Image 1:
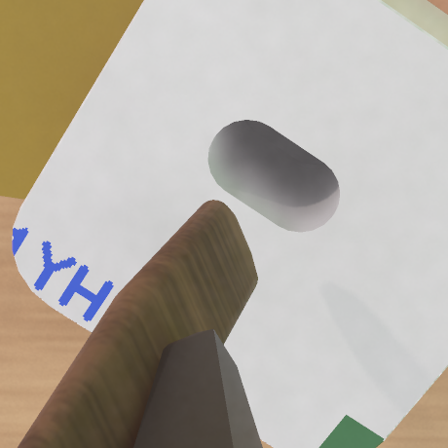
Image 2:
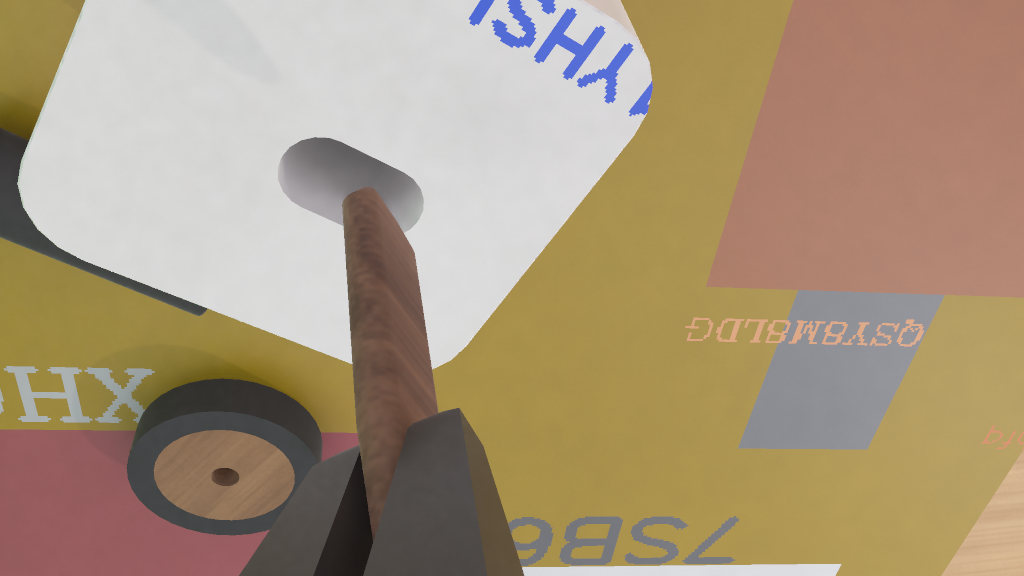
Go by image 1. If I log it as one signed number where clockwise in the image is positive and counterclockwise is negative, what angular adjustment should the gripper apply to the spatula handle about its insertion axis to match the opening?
-33°

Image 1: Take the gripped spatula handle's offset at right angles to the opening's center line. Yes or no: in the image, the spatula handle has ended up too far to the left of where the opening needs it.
Yes

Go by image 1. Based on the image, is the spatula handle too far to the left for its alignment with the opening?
Yes

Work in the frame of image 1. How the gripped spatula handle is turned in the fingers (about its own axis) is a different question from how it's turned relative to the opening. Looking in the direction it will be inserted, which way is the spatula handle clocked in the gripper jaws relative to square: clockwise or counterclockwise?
Clockwise

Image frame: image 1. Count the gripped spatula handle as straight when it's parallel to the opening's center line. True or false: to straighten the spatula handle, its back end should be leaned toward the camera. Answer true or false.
false

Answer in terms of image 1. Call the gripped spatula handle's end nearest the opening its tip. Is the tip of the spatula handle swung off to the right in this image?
Yes.

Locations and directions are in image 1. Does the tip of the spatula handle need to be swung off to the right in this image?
No.

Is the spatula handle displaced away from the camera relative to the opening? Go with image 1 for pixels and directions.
Yes

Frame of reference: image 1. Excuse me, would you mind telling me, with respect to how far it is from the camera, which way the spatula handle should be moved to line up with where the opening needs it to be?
Nearer the camera
